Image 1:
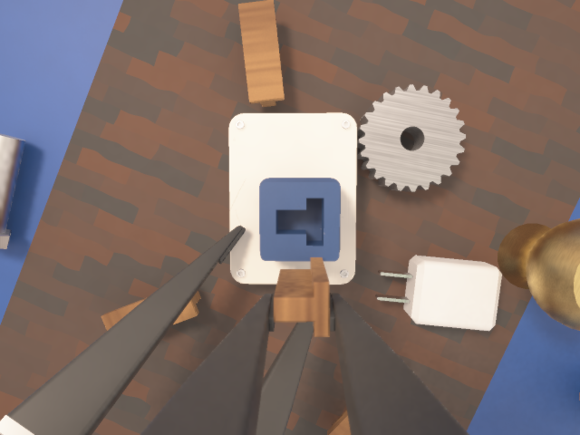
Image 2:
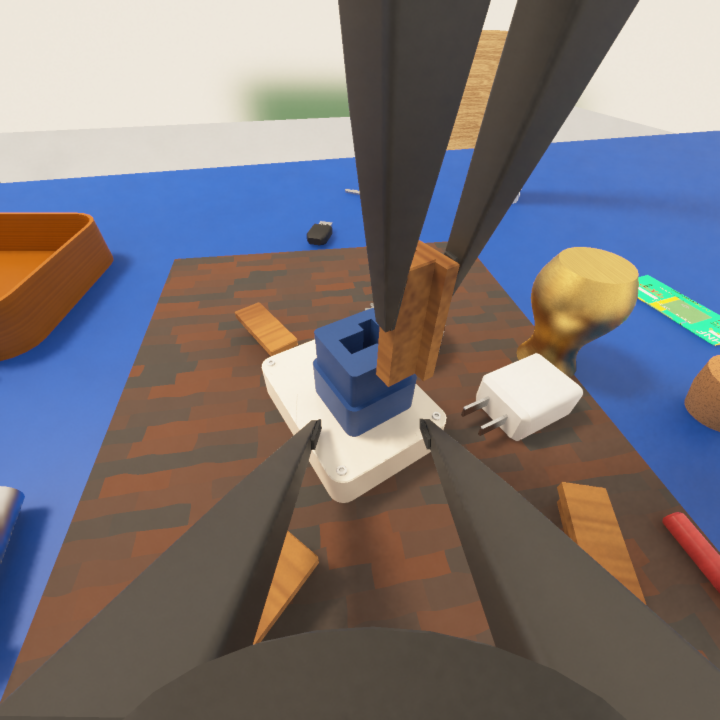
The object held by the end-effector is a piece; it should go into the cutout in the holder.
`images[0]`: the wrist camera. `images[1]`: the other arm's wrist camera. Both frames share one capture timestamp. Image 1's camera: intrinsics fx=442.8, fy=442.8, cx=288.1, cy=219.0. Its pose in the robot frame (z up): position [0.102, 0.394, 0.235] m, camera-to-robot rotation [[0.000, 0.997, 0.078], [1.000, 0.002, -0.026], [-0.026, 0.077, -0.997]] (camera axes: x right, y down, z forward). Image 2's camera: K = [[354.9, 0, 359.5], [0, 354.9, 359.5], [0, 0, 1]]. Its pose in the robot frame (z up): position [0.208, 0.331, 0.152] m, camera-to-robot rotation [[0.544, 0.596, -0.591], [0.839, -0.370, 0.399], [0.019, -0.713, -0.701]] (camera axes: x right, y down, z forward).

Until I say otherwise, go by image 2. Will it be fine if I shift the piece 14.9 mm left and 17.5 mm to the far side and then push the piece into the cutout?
Yes. It's already straight, so go ahead.
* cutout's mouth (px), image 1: (299, 221)
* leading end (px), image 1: (301, 278)
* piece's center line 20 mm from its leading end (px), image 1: (301, 289)
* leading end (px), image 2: (400, 372)
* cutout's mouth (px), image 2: (365, 338)
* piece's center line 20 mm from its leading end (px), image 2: (406, 331)
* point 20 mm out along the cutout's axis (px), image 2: (366, 298)
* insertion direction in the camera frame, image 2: [-0.02, 0.71, 0.70]
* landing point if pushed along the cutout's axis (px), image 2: (400, 372)
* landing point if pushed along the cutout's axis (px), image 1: (301, 277)
